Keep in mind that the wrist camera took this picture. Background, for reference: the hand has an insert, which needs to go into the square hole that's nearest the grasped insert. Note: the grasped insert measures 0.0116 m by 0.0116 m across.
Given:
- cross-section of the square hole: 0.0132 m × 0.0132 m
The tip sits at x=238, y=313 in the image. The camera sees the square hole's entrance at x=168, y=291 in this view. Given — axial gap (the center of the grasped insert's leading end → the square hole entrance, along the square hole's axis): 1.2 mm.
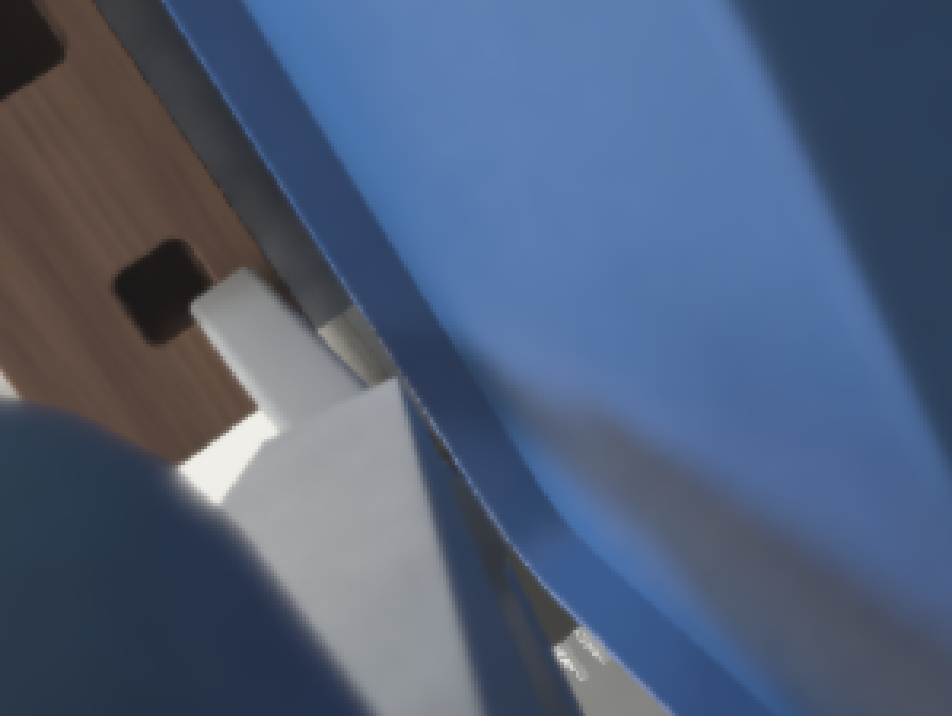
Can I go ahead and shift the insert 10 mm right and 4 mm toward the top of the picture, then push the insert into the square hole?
Not yet. That move goes the wrong way. Swing the insert's tail end 6 degrees left and 9 degrees toward the top of the picture, pivoting on its tip. Shift the insert 10 mm left and 4 mm toward the top of the picture. Then guide it straight in.
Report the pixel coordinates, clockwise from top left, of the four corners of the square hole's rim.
x=107, y=281, x=180, y=231, x=229, y=301, x=156, y=351
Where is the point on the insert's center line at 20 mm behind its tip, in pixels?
x=272, y=353
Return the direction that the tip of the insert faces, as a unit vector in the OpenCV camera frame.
[-0.38, -0.20, 0.90]
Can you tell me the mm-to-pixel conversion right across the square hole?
6.7
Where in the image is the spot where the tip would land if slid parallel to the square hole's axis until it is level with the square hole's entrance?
x=237, y=312
